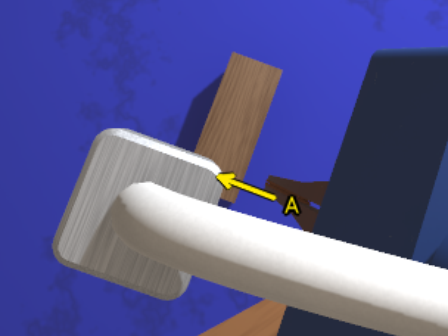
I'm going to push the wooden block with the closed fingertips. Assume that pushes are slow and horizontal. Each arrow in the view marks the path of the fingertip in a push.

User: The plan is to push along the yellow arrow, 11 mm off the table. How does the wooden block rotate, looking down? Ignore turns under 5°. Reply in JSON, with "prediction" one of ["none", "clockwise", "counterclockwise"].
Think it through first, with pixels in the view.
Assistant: The push goes from (273, 197) to (219, 177).
In the view, it goes mostly left.
The center of mass is at (234, 127).
The push's line passes below the center of mass.
Pushing left, below the center of mass, turns it clockwise.
Answer: {"prediction": "clockwise"}
